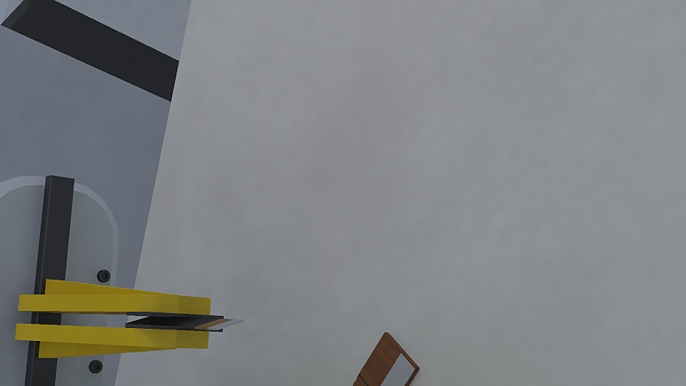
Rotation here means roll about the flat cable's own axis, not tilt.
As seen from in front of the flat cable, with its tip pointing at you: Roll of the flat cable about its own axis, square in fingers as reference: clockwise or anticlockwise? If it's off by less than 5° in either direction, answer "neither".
anticlockwise
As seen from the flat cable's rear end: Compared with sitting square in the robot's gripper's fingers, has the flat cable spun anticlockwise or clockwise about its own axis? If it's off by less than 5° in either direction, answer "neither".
clockwise
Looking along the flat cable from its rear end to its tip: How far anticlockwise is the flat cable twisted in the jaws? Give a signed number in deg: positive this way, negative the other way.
-17
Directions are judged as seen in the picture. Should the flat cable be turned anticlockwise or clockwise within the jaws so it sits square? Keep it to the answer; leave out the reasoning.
clockwise
